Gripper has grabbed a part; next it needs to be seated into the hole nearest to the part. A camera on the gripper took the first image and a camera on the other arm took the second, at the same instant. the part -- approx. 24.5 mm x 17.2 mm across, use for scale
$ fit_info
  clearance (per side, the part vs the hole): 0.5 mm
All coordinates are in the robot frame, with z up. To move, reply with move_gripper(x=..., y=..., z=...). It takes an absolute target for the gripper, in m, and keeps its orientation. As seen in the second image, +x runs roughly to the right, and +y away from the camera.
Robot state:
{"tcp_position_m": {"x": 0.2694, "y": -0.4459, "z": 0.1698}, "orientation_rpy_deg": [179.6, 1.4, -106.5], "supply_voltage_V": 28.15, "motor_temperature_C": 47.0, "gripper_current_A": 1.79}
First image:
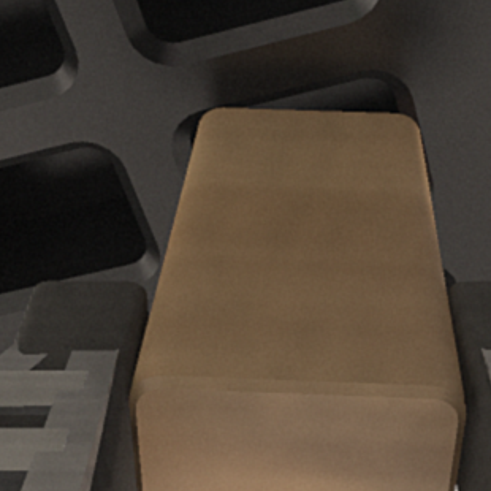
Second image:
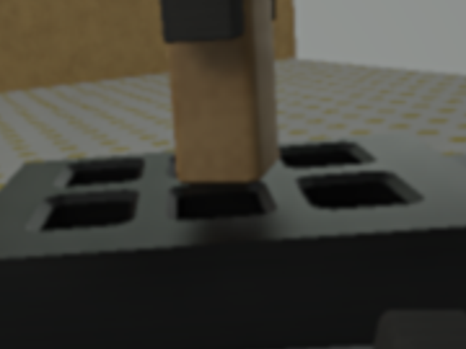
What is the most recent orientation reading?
[179.6, 1.4, -106.5]
